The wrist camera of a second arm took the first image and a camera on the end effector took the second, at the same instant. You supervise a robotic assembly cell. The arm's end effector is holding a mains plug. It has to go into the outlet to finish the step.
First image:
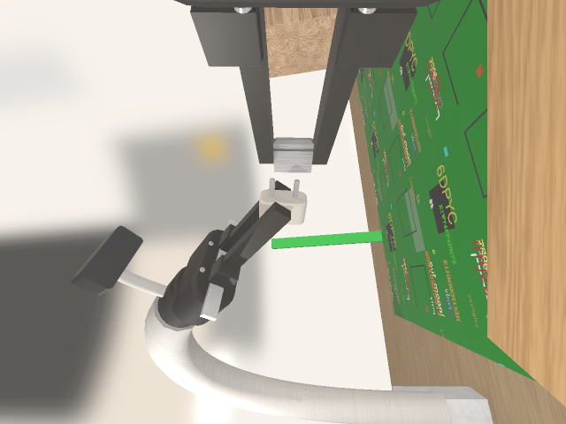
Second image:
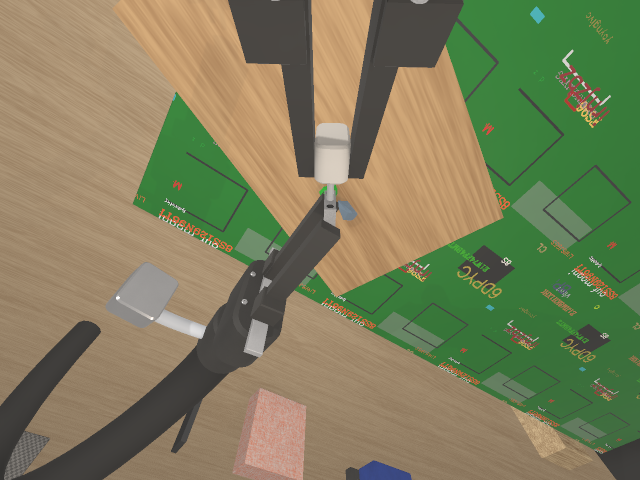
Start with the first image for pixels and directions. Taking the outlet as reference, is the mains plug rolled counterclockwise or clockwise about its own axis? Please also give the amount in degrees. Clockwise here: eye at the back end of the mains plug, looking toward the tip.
clockwise, 1°
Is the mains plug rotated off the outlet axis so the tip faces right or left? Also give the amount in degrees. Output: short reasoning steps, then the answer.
Tip at [284, 179]
20 mm back along its center line: [283, 200]
If it were straight, that would be at [284, 200]
The difference has a component of 1.4 px left
At about 1.22 px/mm, that's 1.4 / 1.22 = 1.1 mm
Its back end leans asin(1.1 / 20) = 3° that way, so its tip points right
=> right, 3°
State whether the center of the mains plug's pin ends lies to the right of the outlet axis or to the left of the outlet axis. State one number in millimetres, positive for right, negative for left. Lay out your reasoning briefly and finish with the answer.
Tip at [284, 179], outlet at [292, 169]
Gap along the axis ≈ 8.8 mm
Pushed straight in, it lands at [284, 169]
Its miss has a component of 7.7 px left
Scale that way ≈ 1.34 px/mm
Offset = 7.7 / 1.34 = 5.7 mm
=> -5.7
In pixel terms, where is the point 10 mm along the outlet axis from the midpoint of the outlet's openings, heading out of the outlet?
[292, 180]
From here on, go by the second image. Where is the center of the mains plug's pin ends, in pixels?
[330, 192]
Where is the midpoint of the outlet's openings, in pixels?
[330, 199]
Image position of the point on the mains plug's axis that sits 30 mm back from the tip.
[332, 148]
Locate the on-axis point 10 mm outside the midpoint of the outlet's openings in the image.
[330, 186]
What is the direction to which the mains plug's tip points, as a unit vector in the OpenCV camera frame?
[-0.02, 0.75, 0.66]
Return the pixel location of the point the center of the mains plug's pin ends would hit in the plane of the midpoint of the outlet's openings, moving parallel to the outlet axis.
[329, 203]
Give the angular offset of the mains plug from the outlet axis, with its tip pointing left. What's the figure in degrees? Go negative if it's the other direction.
0
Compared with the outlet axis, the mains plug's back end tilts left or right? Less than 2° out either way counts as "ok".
ok
